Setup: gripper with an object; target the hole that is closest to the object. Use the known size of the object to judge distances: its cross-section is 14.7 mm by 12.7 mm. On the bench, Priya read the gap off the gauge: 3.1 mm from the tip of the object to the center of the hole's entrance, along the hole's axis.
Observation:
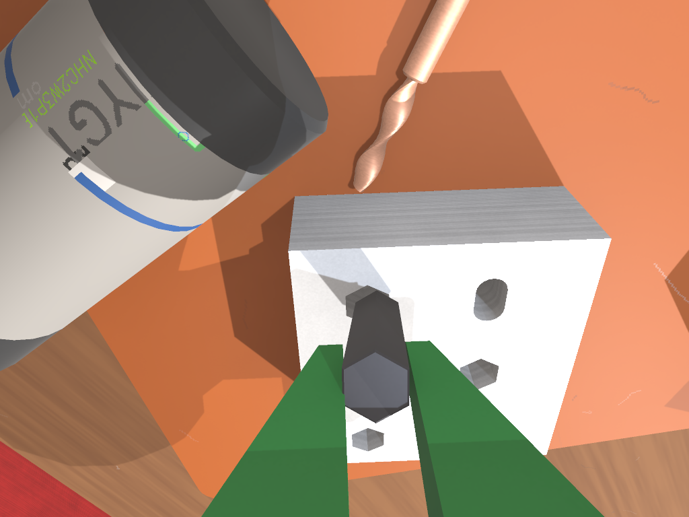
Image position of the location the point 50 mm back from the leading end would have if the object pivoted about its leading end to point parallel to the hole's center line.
[395, 460]
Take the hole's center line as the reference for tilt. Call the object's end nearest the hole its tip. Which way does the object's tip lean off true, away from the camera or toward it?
Away
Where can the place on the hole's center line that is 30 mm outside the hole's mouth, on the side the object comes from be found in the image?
[375, 378]
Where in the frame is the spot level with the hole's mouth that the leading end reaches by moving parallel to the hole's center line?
[376, 307]
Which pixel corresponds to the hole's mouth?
[367, 305]
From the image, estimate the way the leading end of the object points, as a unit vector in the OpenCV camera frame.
[0.07, -0.13, 0.99]
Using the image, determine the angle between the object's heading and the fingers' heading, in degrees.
26 degrees
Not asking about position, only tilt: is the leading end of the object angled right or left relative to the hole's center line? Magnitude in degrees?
right, 2 degrees
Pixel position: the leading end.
[377, 314]
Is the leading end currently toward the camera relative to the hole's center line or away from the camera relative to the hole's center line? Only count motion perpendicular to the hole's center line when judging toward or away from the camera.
away
